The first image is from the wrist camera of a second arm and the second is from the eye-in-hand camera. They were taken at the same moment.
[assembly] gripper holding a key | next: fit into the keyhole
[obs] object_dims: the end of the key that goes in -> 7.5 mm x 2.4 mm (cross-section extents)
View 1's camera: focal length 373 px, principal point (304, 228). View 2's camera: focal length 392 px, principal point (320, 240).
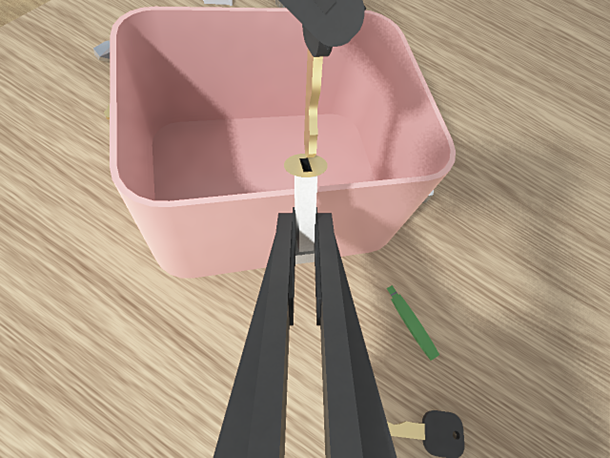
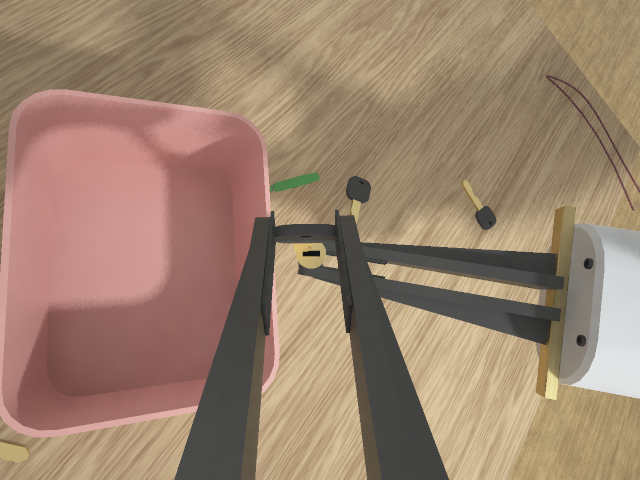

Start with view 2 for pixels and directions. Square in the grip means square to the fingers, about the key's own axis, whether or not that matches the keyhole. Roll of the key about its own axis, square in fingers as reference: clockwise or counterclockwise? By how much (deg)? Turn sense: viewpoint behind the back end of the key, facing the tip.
0°
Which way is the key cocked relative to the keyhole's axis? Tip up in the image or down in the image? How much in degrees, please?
down, 1°
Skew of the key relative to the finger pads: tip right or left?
left
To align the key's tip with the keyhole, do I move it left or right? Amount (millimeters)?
right, 4.1 mm
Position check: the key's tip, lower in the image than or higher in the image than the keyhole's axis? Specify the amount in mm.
higher, 2.0 mm
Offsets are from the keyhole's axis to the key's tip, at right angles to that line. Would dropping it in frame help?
Yes
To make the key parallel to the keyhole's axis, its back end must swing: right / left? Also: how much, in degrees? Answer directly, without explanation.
left, 2°
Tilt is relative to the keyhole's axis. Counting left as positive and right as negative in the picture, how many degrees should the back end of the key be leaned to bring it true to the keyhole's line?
2°
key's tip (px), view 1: (309, 155)
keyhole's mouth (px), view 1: (305, 165)
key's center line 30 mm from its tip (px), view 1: (315, 57)
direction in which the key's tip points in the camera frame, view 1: [-0.04, 0.71, 0.70]
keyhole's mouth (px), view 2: (311, 253)
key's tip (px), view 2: (302, 249)
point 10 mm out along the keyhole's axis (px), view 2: (311, 251)
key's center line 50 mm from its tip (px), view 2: (306, 230)
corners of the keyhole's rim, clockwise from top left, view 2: (302, 250), (319, 250), (319, 256), (302, 256)
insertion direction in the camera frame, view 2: [-0.03, 0.13, 0.99]
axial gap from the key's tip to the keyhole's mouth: 0.8 mm
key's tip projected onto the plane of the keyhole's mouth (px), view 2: (302, 249)
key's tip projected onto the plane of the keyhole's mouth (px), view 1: (309, 157)
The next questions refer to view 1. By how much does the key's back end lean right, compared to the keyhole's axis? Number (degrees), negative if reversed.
1
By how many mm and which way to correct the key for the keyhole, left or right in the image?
1.1 mm left
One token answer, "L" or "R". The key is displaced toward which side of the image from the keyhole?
R
